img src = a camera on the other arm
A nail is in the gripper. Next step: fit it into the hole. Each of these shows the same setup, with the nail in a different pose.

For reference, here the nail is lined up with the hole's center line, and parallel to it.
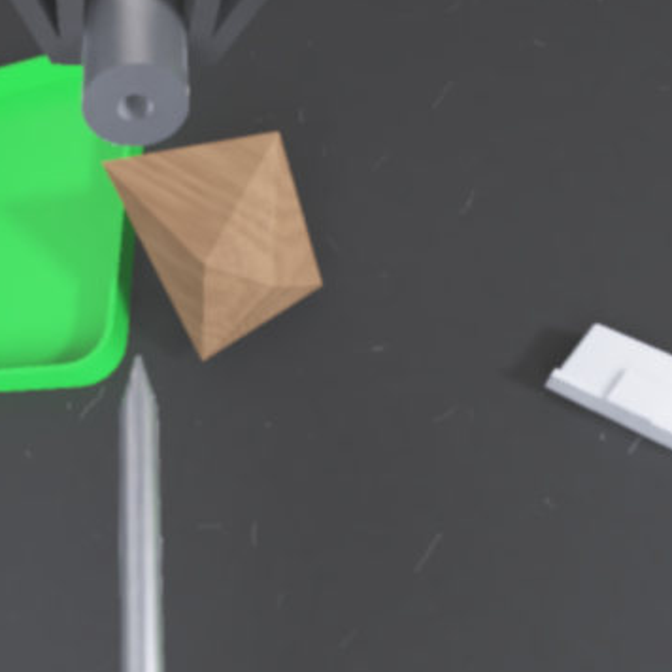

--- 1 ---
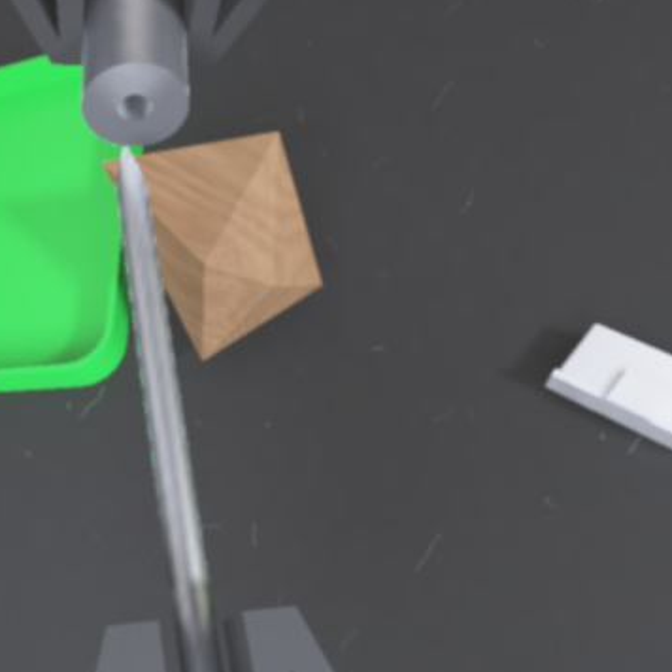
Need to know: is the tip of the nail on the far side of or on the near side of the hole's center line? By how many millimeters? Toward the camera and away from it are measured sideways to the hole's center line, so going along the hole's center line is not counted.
Far side, 2.5 mm
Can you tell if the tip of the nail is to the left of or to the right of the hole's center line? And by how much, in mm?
Left, 1.0 mm
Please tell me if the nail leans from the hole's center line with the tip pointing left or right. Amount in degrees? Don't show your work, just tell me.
Left, 6°
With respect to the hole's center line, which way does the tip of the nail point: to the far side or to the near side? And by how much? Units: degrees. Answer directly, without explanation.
0°
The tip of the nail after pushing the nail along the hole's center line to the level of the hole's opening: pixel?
[125, 126]

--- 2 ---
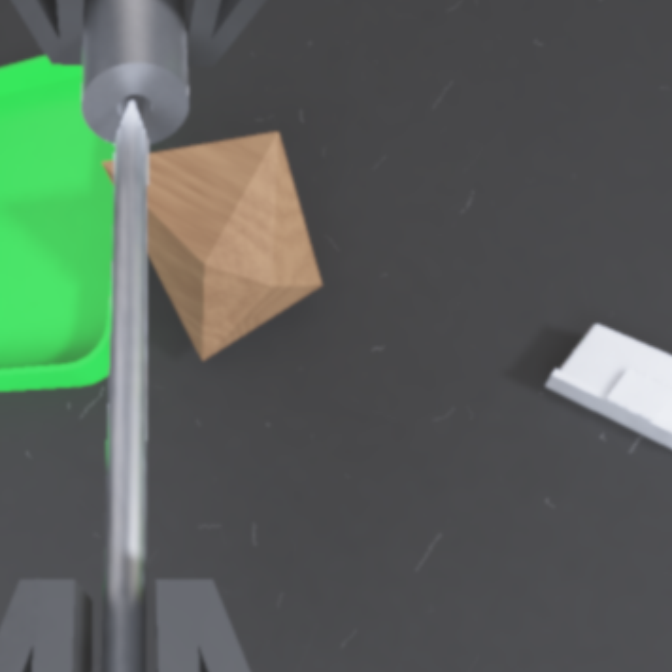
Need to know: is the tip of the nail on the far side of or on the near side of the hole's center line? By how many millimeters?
Near side, 1.6 mm
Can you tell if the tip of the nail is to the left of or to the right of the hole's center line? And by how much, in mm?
Left, 0.3 mm
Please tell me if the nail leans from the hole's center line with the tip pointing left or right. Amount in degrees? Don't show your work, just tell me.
Right, 1°
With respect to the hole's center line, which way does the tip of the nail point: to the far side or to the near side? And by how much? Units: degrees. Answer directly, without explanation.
0°
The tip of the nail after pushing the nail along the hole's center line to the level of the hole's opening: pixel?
[131, 95]

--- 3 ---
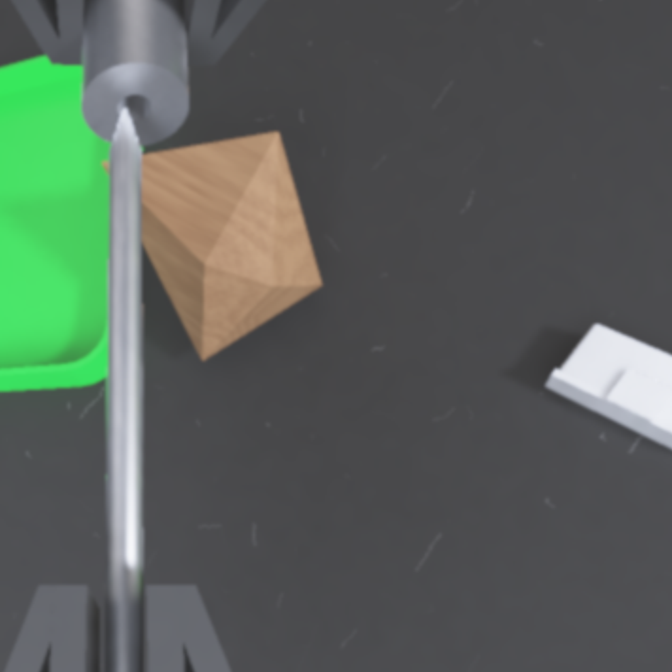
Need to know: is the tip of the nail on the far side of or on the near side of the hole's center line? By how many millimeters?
Near side, 1.1 mm
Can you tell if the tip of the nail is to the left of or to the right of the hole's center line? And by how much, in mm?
Left, 1.0 mm
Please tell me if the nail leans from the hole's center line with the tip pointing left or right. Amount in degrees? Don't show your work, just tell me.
0°
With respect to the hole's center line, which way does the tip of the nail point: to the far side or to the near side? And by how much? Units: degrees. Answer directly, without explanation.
Near side, 8°
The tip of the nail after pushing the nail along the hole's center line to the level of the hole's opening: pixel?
[125, 100]

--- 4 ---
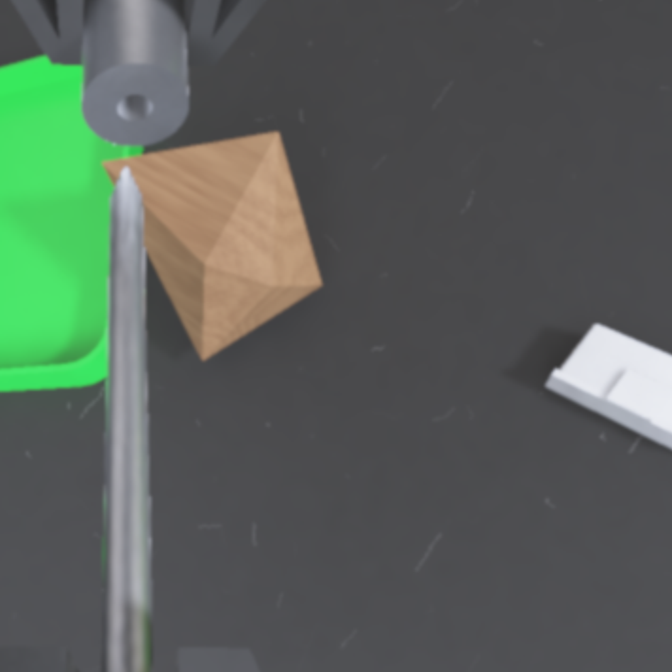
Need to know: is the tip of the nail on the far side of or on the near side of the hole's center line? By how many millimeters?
Far side, 0.6 mm
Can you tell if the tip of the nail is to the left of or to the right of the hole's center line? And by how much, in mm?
Left, 1.0 mm
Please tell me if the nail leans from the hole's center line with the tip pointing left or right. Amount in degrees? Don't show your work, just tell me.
0°
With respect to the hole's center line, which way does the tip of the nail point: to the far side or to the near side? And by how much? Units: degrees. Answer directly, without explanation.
Far side, 12°
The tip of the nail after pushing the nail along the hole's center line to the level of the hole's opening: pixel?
[125, 112]

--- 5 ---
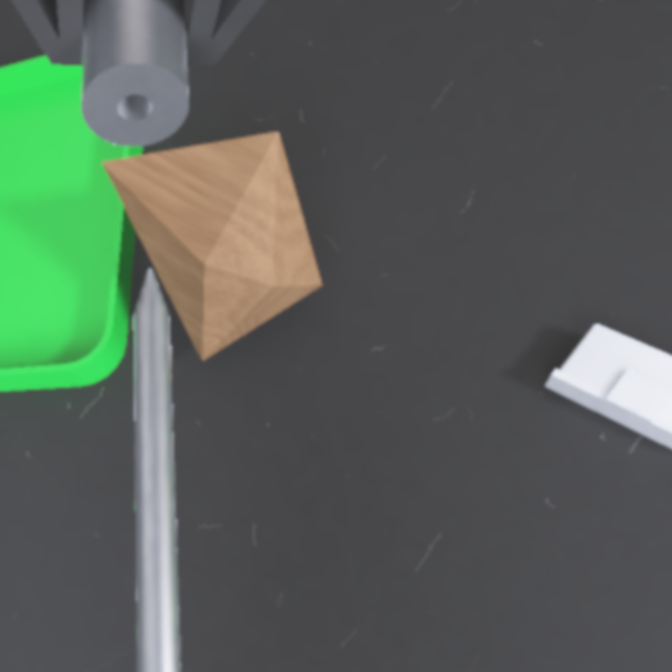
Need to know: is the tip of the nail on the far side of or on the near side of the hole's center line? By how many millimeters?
0.0 mm
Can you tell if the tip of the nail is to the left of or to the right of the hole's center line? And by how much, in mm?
Right, 1.2 mm
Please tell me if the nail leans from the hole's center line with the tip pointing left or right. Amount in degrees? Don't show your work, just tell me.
0°
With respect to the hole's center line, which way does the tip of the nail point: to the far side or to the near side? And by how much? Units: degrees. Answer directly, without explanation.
0°
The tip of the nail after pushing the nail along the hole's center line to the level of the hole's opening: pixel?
[146, 107]

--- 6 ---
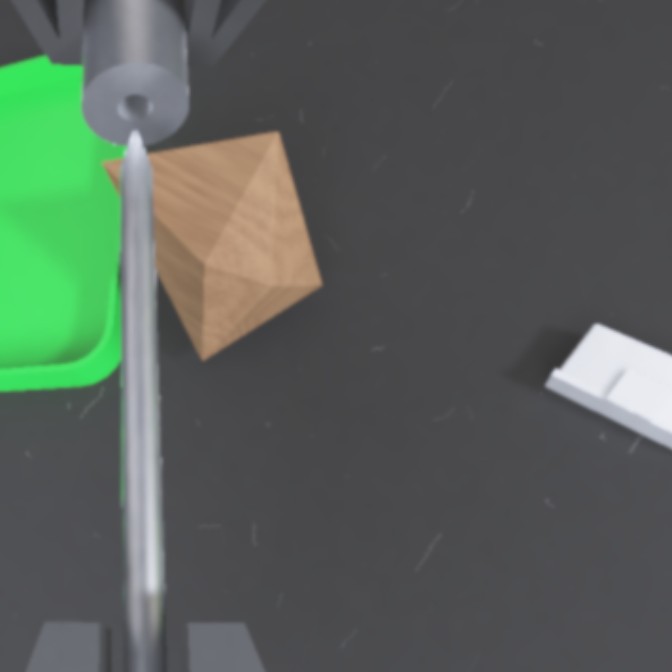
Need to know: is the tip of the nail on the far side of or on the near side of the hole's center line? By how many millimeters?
Near side, 0.1 mm
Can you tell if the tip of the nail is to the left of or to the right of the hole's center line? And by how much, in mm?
0.0 mm
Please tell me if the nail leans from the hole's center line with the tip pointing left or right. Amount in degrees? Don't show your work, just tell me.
0°
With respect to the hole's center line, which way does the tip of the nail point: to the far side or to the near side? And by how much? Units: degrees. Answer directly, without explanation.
0°
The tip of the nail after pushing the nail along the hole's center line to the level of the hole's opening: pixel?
[134, 107]

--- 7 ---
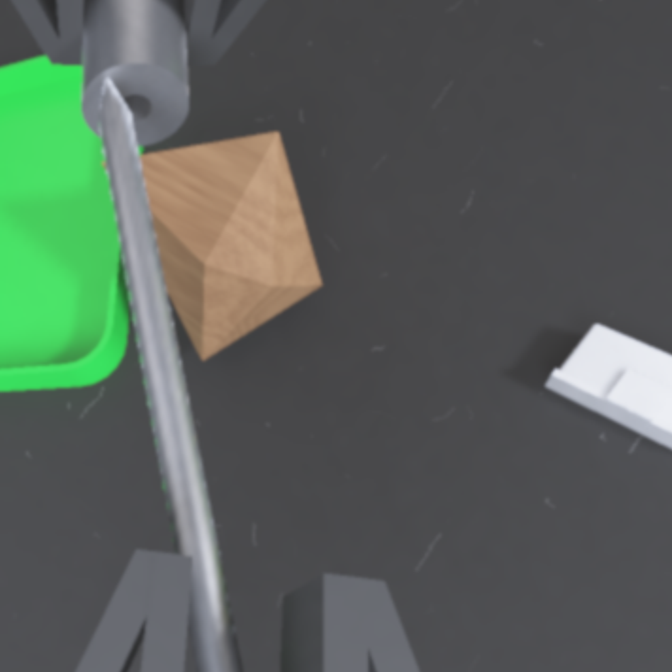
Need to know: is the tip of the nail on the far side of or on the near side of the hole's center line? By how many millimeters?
Near side, 3.8 mm
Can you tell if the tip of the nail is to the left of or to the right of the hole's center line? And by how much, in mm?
Left, 2.8 mm
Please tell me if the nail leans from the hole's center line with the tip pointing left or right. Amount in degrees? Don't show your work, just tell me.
Left, 9°
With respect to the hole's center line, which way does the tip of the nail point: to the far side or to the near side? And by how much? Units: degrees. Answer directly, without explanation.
Near side, 1°
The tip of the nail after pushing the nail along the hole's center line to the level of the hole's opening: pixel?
[107, 78]
